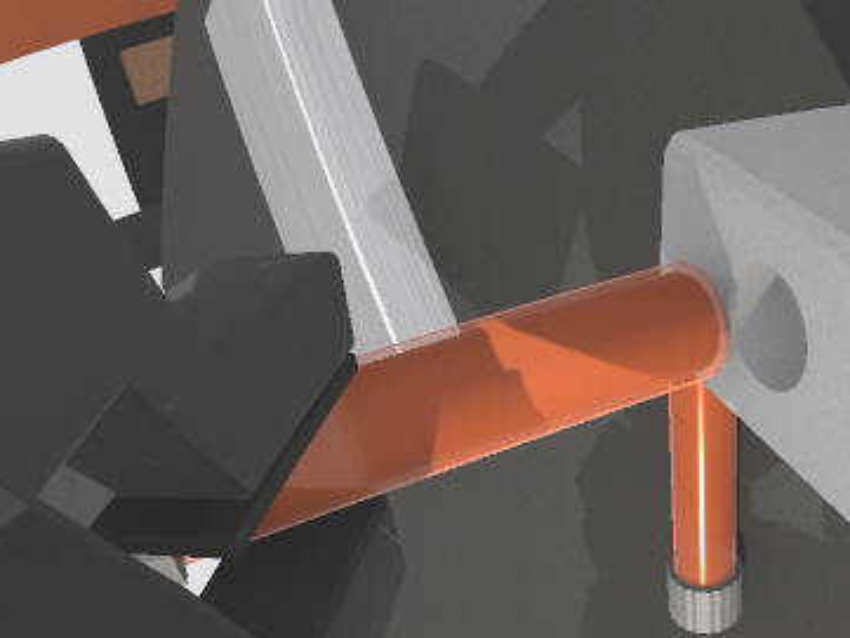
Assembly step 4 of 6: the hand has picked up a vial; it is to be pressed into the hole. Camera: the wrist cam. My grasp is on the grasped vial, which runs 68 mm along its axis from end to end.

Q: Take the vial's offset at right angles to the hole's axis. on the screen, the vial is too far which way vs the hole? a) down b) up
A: b
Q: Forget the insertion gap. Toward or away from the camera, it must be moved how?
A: Toward the camera
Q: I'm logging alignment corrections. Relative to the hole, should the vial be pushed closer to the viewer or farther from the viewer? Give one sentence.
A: It should be pushed closer to the viewer.
